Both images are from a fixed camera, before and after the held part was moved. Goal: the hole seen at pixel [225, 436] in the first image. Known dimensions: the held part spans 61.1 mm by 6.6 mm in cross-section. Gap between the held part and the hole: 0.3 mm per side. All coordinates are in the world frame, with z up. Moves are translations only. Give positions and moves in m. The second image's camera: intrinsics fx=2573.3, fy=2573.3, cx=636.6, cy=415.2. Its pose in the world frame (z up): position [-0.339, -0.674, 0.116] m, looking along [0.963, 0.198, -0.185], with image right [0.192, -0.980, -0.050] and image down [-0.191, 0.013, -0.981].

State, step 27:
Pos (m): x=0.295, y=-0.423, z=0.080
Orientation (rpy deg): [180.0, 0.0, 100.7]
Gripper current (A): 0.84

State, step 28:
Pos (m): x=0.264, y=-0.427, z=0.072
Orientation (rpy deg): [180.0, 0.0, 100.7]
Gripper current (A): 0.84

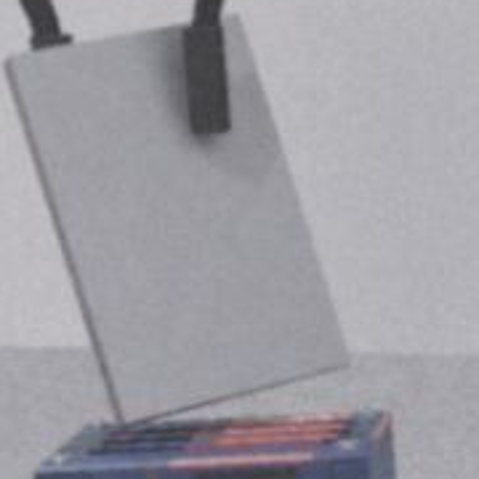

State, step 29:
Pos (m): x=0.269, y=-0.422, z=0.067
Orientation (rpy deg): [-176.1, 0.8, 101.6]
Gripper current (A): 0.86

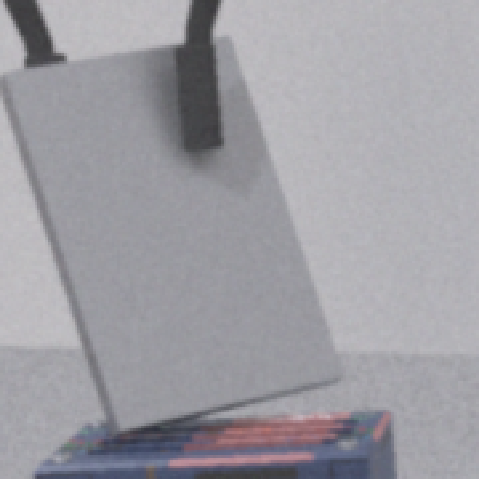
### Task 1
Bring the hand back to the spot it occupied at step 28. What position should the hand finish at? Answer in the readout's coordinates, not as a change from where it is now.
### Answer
x=0.264, y=-0.427, z=0.072
